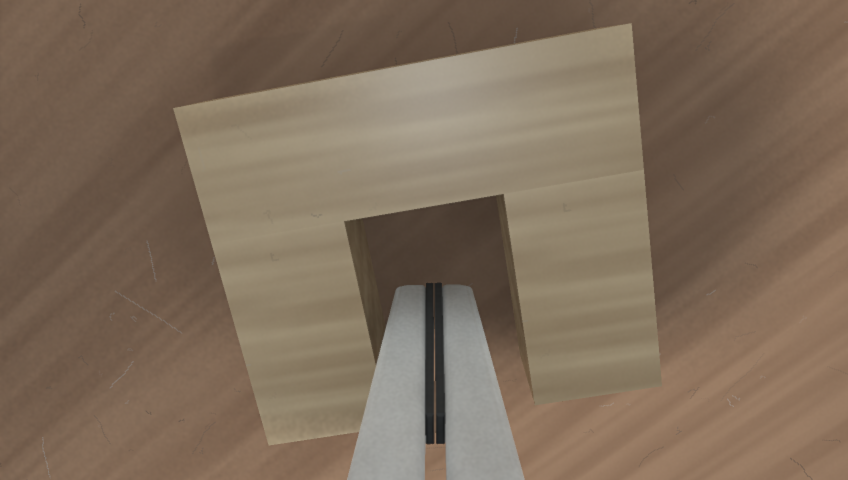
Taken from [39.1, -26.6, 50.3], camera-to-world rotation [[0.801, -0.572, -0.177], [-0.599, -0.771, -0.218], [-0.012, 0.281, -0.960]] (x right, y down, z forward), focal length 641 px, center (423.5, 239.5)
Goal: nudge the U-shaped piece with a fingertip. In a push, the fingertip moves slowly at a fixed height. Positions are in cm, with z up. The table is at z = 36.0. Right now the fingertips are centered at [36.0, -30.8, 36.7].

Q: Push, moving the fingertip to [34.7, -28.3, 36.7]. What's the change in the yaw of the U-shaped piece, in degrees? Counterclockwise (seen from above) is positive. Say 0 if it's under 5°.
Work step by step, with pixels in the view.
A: The push goes from [434, 296] to [320, 242].
In the view, it goes mostly left.
The center of mass is at [428, 220]. Projected to the push's height, it's at [428, 215].
The push's line passes below the center of mass.
Pushing left, below the center of mass, turns it clockwise.
Answer: -22
